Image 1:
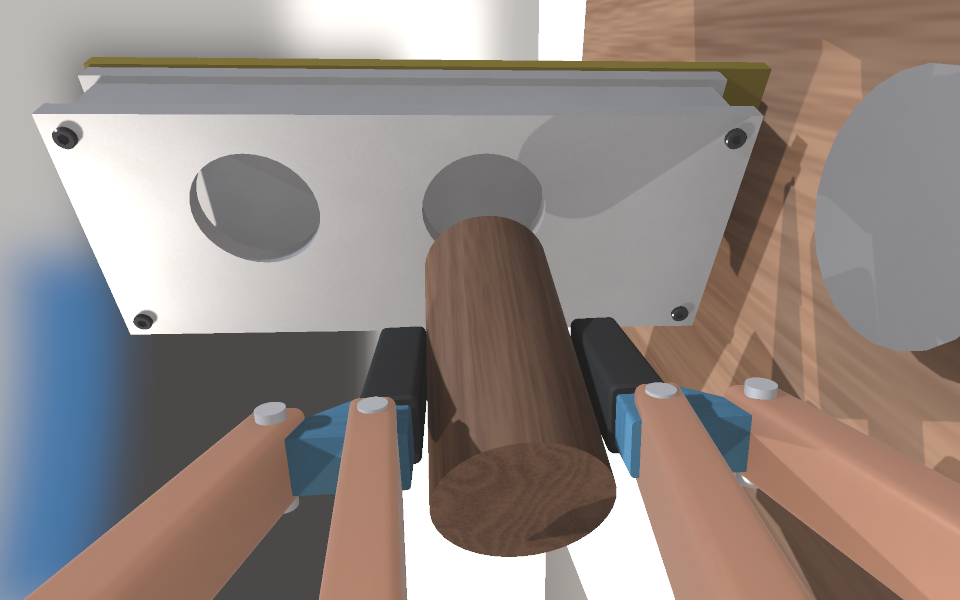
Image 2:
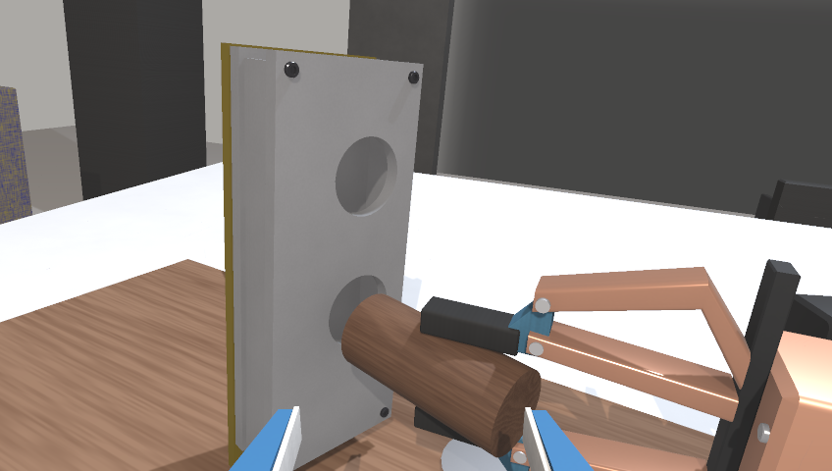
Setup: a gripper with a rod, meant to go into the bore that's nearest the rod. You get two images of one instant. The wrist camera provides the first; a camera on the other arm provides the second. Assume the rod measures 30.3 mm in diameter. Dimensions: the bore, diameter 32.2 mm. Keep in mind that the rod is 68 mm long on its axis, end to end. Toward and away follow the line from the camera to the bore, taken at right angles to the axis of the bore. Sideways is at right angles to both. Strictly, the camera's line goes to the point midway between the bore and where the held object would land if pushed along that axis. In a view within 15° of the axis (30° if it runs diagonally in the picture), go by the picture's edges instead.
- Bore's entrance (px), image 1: [483, 210]
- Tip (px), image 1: [485, 269]
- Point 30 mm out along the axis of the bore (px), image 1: [492, 281]
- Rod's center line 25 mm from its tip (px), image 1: [495, 333]
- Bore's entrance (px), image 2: [359, 310]
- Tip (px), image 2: [370, 329]
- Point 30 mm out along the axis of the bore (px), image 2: [408, 339]
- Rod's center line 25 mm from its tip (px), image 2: [416, 356]
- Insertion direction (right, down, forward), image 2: [-0.71, -0.27, 0.65]
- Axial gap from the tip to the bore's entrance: 16 mm
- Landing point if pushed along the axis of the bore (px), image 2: [345, 314]
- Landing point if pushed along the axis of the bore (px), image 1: [481, 234]
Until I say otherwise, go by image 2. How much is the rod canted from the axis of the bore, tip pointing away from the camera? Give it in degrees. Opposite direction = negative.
-3
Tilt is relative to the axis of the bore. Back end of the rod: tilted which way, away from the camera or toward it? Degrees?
Away from the camera, 3°
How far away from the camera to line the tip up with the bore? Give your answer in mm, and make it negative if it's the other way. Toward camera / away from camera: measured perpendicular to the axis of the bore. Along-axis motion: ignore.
6
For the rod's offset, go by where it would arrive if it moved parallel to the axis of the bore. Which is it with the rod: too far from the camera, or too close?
Too close to the camera, 6 mm.
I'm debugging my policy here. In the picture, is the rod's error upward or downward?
Downward
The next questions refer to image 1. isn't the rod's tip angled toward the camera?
no
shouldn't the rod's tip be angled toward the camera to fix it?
yes
